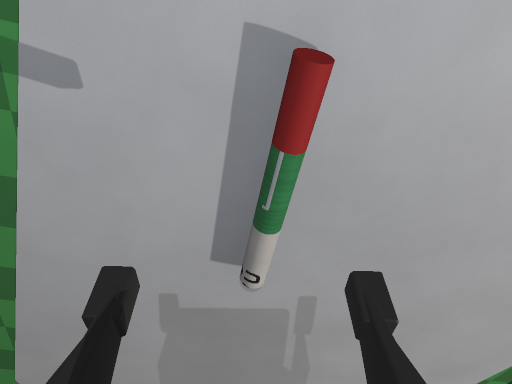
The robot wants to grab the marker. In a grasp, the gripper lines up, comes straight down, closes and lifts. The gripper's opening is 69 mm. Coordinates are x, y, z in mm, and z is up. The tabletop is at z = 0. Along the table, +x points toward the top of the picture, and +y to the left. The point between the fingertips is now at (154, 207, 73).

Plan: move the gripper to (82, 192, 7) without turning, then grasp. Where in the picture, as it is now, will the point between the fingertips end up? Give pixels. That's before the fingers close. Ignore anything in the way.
(272, 261)

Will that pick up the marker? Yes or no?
Yes

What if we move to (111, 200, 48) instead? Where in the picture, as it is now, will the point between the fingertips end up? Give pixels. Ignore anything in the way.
(261, 292)

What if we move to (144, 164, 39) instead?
(347, 227)

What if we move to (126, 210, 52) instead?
(238, 279)

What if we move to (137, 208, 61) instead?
(240, 280)

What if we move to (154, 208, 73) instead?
(239, 278)

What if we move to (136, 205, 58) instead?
(249, 276)

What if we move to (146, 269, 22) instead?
(109, 198)
